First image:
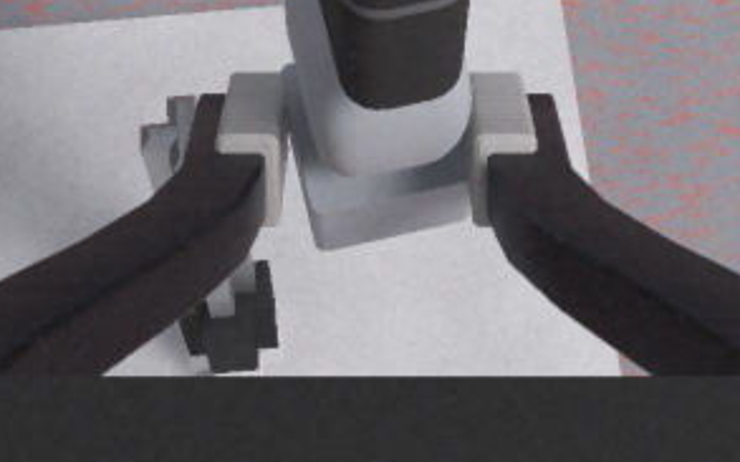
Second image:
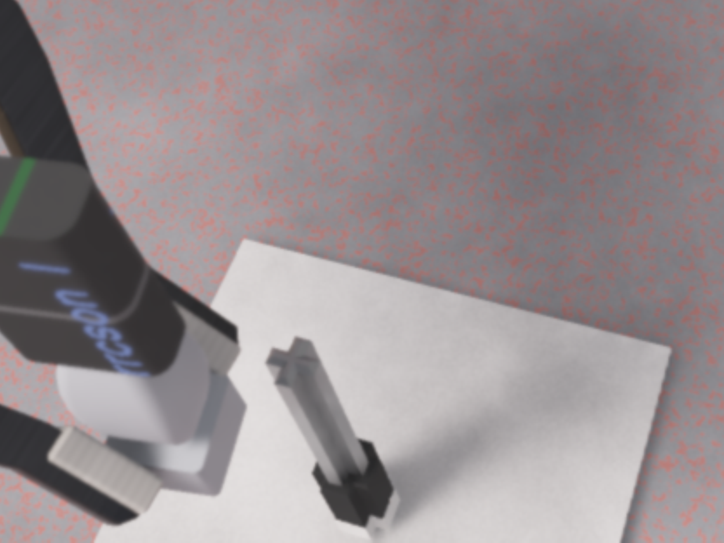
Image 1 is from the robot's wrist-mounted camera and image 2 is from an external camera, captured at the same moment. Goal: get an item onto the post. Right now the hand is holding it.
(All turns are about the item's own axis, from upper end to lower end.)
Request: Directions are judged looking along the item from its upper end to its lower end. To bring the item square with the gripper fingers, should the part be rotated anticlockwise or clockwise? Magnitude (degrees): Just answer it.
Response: 13° clockwise
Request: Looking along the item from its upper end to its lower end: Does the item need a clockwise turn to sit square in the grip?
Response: Yes
